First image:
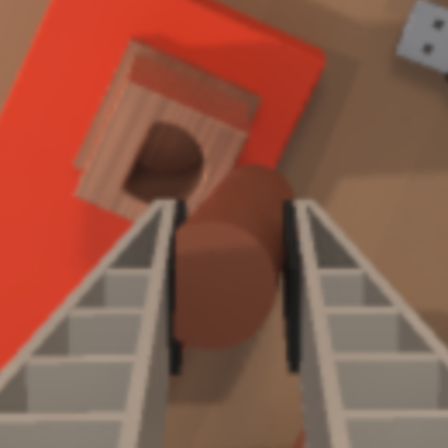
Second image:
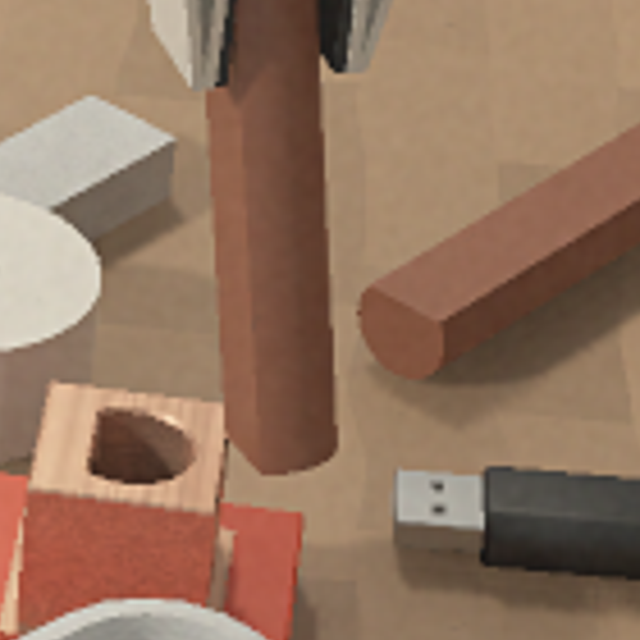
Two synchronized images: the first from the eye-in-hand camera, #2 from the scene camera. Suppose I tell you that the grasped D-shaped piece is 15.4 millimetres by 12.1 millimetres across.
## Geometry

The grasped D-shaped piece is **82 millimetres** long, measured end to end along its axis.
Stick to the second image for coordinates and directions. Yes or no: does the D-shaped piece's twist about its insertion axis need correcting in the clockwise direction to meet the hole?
Yes

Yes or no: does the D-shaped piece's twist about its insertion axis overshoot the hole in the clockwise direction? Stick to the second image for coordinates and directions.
No

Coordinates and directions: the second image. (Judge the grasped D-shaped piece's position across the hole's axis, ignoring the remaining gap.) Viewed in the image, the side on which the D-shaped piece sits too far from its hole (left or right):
Right

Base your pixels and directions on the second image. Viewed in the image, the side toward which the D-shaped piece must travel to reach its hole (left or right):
Left

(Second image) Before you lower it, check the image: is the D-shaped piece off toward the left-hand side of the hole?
No

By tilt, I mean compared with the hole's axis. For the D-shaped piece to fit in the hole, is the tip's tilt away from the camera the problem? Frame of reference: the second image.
No

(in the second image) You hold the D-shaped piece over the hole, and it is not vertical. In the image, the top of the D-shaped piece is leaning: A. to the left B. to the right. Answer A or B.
A

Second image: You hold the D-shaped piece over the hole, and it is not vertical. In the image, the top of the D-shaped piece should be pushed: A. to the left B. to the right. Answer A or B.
B
